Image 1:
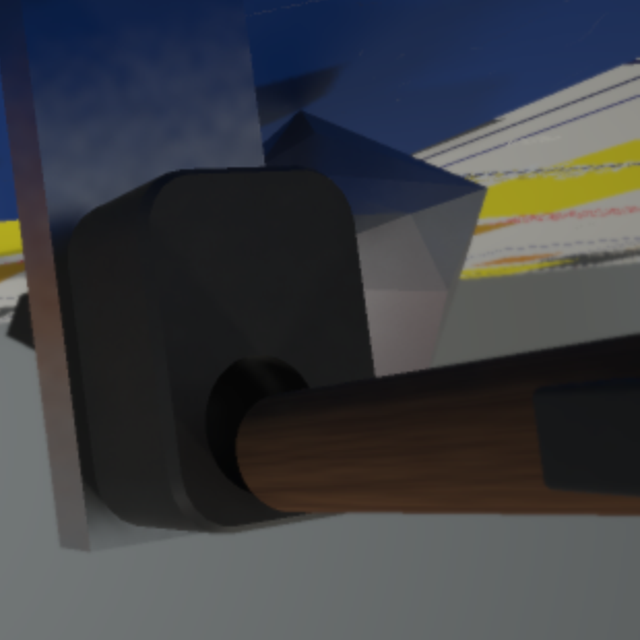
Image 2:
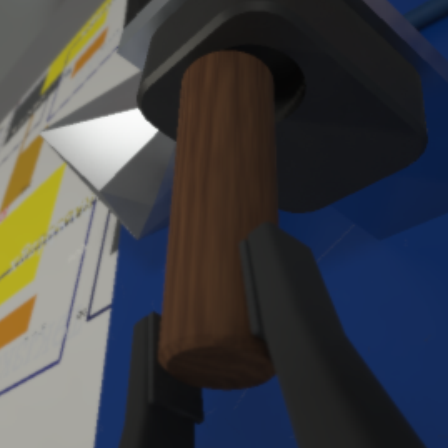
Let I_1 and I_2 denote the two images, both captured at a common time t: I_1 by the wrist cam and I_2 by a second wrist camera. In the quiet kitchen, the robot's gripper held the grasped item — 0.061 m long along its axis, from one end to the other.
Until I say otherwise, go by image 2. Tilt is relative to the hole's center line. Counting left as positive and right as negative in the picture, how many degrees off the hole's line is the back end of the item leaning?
-4°
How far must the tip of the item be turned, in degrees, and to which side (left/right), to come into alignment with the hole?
4 degrees, right
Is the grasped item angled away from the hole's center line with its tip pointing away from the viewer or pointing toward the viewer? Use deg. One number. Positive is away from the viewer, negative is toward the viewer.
1
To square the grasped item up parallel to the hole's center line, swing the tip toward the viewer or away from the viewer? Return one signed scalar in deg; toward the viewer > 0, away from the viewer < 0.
1
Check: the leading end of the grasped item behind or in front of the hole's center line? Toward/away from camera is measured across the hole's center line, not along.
In front
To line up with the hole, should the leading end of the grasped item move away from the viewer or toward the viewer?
Away
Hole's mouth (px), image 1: (264, 424)
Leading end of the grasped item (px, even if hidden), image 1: (281, 453)
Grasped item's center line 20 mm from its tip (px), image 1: (409, 442)
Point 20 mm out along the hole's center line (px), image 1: (396, 416)
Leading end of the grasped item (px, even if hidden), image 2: (227, 83)
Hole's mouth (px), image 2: (250, 88)
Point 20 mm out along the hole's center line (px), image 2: (242, 163)
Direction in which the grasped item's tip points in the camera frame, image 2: [0.09, -0.81, 0.58]
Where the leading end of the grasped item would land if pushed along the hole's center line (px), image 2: (227, 80)
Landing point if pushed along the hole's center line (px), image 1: (277, 453)
